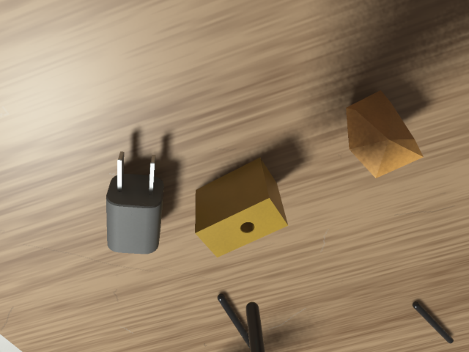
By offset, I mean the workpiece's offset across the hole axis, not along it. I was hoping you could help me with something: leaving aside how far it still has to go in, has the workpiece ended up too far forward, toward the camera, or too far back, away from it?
back
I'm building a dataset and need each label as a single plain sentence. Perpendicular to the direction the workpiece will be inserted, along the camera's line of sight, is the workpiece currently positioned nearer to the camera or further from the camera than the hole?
It is positioned further from the camera.
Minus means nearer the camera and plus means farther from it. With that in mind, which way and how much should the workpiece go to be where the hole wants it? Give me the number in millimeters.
-1.4 mm
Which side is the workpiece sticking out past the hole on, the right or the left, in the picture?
left
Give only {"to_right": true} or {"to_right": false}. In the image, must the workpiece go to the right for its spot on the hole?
{"to_right": true}
